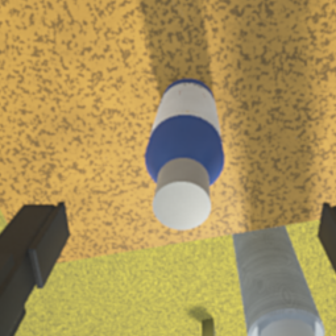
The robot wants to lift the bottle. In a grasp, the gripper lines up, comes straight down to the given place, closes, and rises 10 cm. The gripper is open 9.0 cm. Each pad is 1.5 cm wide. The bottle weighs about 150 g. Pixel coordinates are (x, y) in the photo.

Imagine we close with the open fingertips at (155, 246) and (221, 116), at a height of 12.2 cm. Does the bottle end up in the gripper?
Yes.
